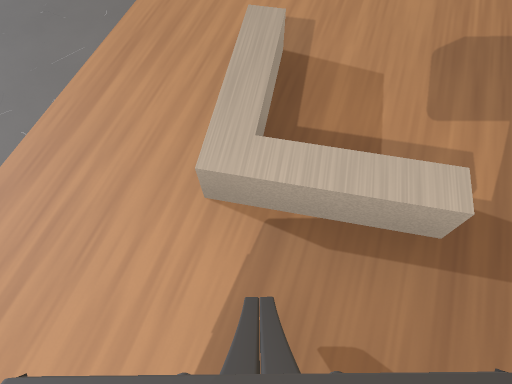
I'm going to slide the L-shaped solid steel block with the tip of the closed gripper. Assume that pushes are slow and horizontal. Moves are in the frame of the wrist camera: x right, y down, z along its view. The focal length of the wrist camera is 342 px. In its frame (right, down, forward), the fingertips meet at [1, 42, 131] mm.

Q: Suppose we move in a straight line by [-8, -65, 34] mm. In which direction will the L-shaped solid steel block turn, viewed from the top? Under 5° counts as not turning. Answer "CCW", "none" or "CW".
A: CW
